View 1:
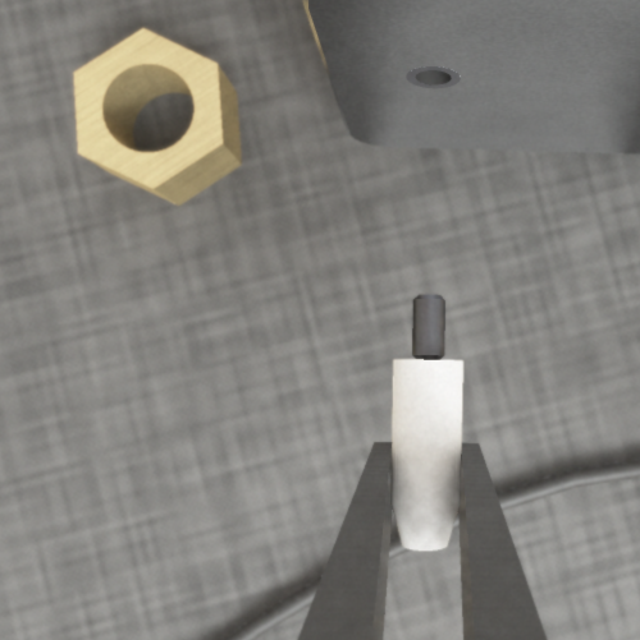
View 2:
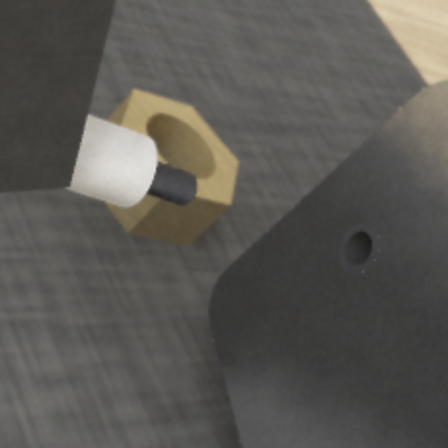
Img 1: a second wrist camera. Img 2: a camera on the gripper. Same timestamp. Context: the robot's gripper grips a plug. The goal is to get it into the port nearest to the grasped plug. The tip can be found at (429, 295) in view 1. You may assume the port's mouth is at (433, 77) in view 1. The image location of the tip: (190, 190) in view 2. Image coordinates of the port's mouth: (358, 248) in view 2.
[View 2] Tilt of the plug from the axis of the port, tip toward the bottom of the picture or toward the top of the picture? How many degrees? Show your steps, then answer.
Tip at (190, 190)
20 mm back along its center line: (85, 154)
If it were straight, that would be at (85, 154)
The difference has a component of 0.0 px toward the bottom of the picture
At about 6.64 px/mm, that's 0.0 / 6.64 = 0.0 mm
Its rear end leans asin(0.0 / 20) = 0° that way
Answer: 0°
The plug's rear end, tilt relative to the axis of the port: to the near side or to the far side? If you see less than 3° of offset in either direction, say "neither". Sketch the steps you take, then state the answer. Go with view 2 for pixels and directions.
Tip at (190, 190)
20 mm back along its center line: (85, 154)
If it were straight, that would be at (85, 154)
The difference has a component of 0.0 px to the far side
At about 3.21 px/mm, that's 0.0 / 3.21 = 0.0 mm
Its rear end leans asin(0.0 / 20) = 0° that way
Answer: neither
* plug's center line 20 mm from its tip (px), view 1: (427, 414)
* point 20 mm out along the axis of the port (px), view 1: (431, 192)
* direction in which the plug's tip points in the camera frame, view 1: [0.02, -1.00, 0.05]
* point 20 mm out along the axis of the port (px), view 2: (273, 218)
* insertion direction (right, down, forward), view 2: [0.84, 0.28, 0.46]
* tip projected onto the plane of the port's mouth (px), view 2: (358, 248)
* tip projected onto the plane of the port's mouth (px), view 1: (433, 77)
